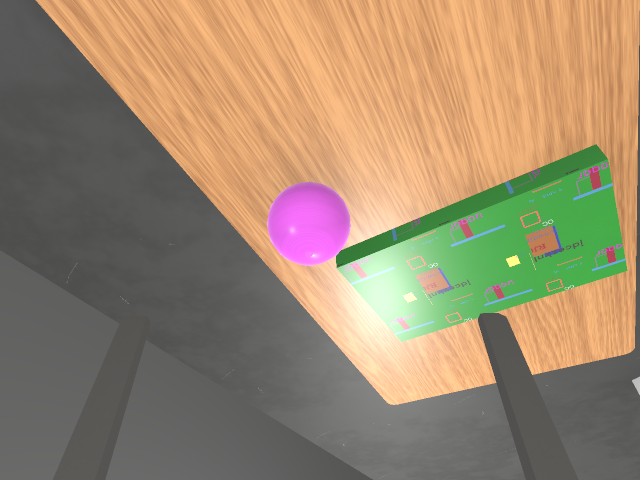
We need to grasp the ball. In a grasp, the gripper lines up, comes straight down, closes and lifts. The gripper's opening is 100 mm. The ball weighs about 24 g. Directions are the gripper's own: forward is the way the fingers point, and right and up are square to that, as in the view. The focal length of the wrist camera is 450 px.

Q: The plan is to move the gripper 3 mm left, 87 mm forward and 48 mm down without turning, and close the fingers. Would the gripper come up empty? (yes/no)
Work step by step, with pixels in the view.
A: Open fingertips: (211, 233) and (405, 231)
Their height above the table: 24 mm
Way in: clear.
The fingers overlap it by 19 mm from their tips.
Width at the pads: 41 mm
Once gripped, the pads press on it about 15° from head-on.
Weight: about 24 g
Center of mass: (309, 223), 4 mm horizontally from the middle of where it's gripped
The pads can hold that.
Answer: no

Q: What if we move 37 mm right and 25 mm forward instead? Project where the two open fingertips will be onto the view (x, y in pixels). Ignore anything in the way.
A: (276, 256) and (566, 254)

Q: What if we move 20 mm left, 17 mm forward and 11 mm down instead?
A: (112, 297) and (401, 295)

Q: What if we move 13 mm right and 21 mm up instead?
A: (178, 274) and (547, 271)

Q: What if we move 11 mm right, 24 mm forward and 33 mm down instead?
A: (214, 317) and (468, 315)

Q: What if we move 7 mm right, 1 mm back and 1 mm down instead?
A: (172, 324) and (502, 321)

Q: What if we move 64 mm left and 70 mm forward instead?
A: (35, 178) and (279, 177)
